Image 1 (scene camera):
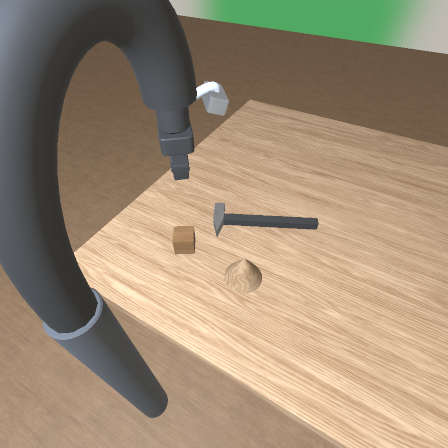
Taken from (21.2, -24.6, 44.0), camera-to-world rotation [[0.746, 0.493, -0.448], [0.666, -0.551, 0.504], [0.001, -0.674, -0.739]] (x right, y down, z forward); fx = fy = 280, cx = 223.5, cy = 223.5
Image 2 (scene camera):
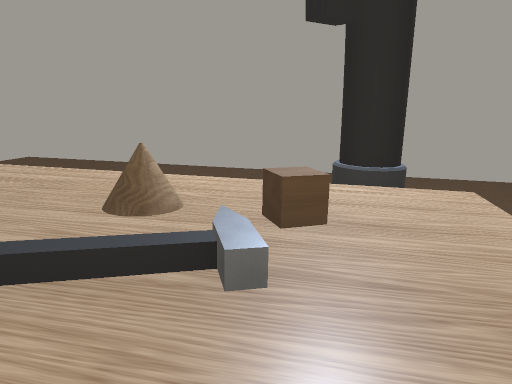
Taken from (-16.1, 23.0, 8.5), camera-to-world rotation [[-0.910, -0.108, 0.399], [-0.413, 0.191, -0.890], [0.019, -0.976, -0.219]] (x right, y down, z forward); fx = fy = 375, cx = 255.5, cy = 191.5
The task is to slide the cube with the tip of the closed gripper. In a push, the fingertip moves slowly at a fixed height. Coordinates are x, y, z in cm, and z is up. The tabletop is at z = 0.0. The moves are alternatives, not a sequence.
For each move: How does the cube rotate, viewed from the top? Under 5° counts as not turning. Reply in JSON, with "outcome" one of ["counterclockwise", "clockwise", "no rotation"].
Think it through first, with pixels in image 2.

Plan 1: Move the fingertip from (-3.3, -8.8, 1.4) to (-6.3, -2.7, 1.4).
Center of mass: (294, 195)
Path: (270, 186) to (276, 204)
Looking along the push, its line passes 1.4 cm right of the center of mass.
Pushing on the right turns it counterclockwise.
Answer: {"outcome": "counterclockwise"}

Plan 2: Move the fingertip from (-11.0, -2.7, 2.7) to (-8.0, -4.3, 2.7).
Center of mass: (294, 195)
Path: (340, 195) to (304, 186)
Looking along the push, its line passes 0.5 cm right of the center of mass.
Pushing on the right turns it counterclockwise.
Answer: {"outcome": "counterclockwise"}

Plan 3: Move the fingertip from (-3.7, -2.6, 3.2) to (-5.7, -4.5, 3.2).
Center of mass: (294, 195)
Path: (245, 177) to (278, 176)
Looking along the push, its line passes 1.3 cm left of the center of mass.
Pushing on the left turns it clockwise.
Answer: {"outcome": "clockwise"}
